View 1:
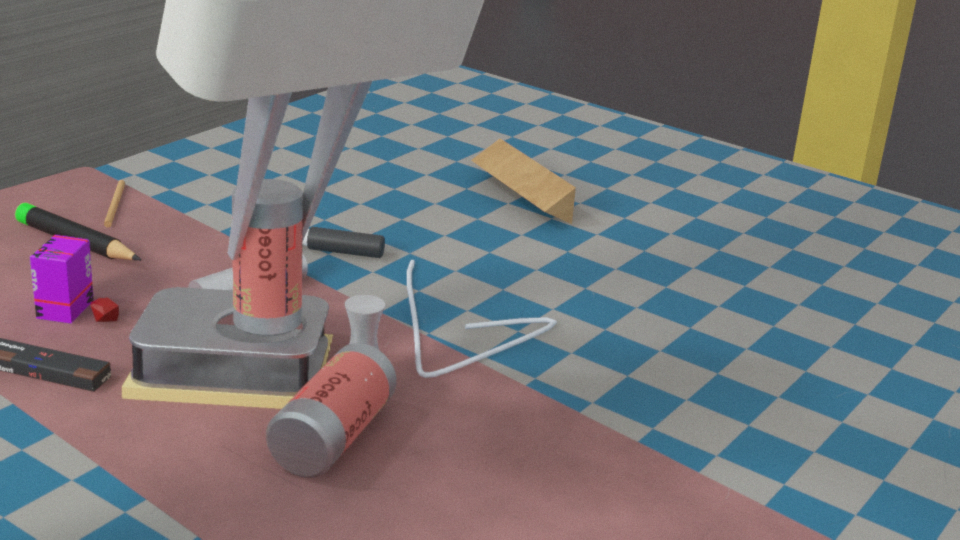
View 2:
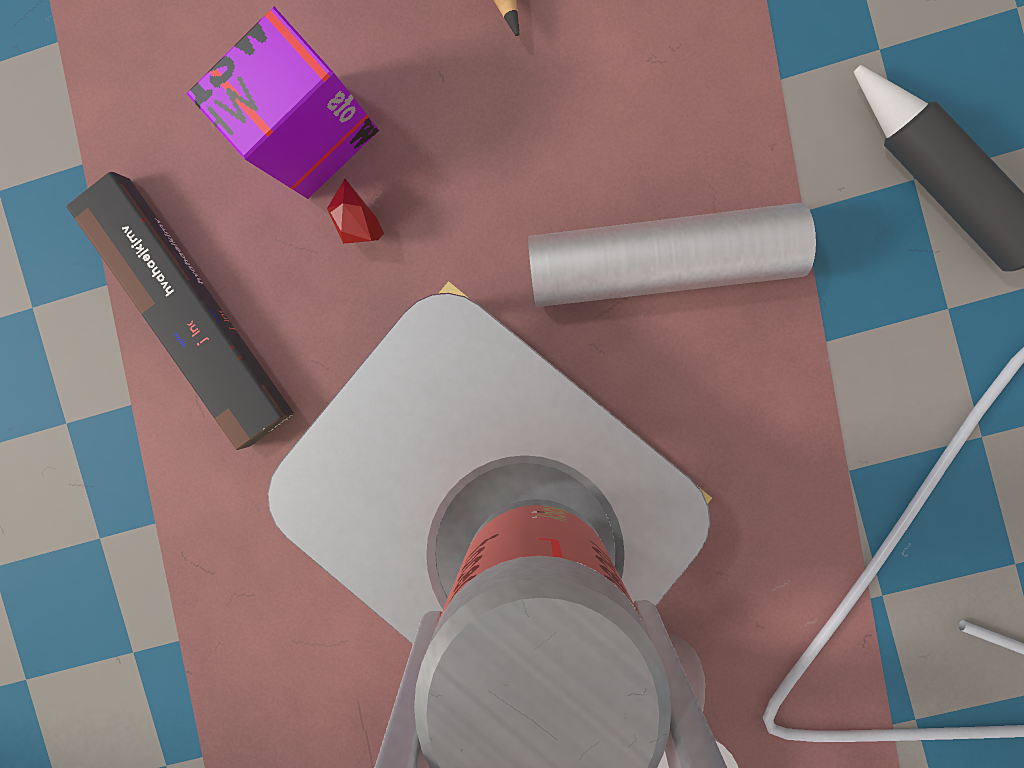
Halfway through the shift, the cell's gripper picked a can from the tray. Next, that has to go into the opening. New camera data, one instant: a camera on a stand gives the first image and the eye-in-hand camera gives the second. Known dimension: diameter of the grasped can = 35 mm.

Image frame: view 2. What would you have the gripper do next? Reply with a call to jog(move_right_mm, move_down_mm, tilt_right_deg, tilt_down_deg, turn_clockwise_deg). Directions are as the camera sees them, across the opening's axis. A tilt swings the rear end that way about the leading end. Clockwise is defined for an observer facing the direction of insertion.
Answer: jog(-2.8, -3.5, 0, 0, 0)
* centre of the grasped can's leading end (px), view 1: (267, 323)
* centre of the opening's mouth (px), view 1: (259, 322)
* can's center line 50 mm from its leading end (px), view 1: (267, 233)
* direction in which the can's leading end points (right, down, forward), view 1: [-0.06, 0.92, 0.38]
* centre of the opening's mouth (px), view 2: (525, 554)
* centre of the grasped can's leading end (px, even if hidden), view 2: (536, 569)
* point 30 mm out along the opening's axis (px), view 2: (525, 590)
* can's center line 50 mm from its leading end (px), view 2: (539, 646)
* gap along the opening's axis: 0.3 mm
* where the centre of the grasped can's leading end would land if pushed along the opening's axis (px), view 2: (536, 568)
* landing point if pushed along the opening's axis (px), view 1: (267, 324)
